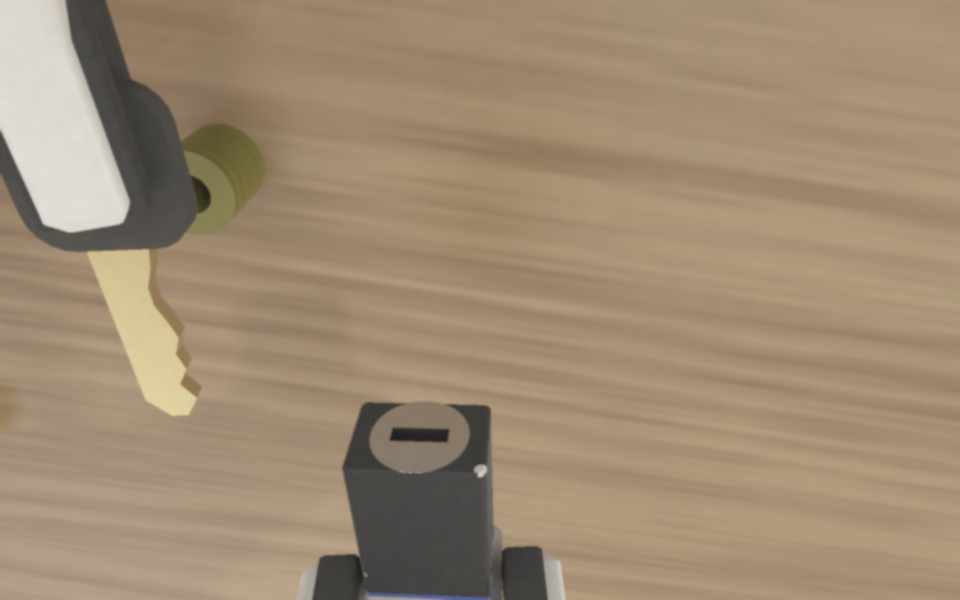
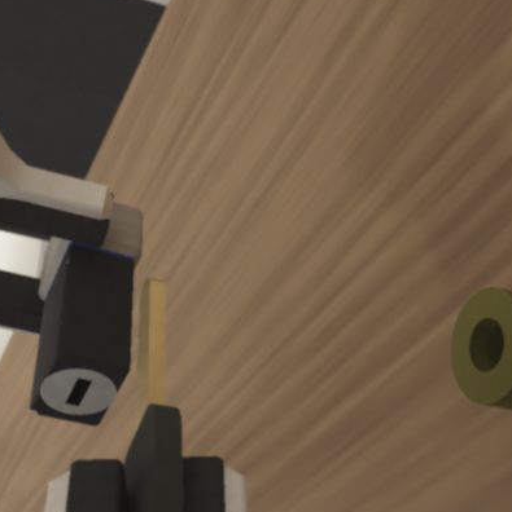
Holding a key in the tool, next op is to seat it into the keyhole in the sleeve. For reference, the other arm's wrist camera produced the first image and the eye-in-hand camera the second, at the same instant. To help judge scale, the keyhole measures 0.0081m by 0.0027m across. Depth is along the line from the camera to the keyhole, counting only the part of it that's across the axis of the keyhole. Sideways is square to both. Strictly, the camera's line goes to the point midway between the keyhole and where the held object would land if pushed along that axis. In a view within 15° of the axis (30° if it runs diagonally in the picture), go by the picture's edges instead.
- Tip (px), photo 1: [183, 409]
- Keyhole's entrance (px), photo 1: [419, 435]
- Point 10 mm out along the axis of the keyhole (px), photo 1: [413, 379]
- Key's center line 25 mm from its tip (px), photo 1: [127, 255]
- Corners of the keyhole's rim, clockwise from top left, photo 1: [392, 427], [449, 428], [447, 442], [389, 441]
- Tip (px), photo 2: [151, 283]
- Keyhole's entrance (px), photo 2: [78, 392]
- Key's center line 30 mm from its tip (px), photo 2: [148, 454]
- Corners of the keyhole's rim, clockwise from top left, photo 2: [78, 377], [92, 380], [78, 406], [64, 403]
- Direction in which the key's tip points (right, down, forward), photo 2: [-0.03, -0.62, 0.79]
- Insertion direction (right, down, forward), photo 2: [-0.03, -0.62, 0.79]
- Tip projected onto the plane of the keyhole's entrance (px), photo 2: [151, 273]
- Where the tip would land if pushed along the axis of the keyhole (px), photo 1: [187, 421]

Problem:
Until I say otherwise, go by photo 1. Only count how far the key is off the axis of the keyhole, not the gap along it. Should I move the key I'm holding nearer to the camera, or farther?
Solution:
I should move it nearer.

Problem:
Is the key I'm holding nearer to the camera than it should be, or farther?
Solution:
It's farther than it should be.

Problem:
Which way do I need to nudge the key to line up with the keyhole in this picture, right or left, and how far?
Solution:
Right, 30.2 mm

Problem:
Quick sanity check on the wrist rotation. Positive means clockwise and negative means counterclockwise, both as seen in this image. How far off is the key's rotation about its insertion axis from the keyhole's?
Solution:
-5°

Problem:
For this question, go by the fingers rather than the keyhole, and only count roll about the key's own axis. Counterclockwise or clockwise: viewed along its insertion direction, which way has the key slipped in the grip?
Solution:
It has slipped clockwise in the grip.

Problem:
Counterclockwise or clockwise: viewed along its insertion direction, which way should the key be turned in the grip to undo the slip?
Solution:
It should be turned counterclockwise in the grip.
